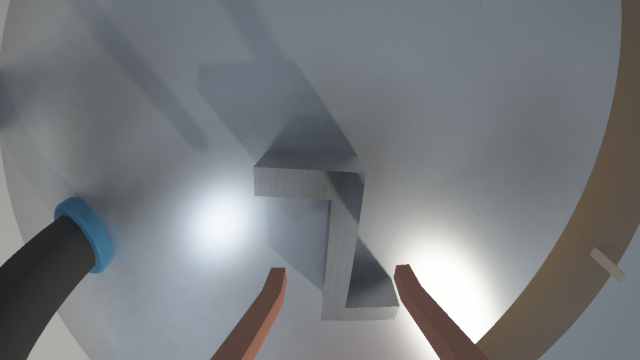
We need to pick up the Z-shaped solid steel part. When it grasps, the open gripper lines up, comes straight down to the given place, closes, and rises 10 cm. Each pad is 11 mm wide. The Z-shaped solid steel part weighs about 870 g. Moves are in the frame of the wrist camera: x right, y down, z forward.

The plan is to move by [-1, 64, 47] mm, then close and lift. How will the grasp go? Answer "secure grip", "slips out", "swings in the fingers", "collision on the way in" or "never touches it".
never touches it

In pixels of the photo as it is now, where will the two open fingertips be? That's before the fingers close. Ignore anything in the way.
[294, 321] and [372, 319]

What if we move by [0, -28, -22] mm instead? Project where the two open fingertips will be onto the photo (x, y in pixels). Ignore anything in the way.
[279, 238] and [409, 235]

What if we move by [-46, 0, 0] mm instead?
[216, 269] and [320, 274]
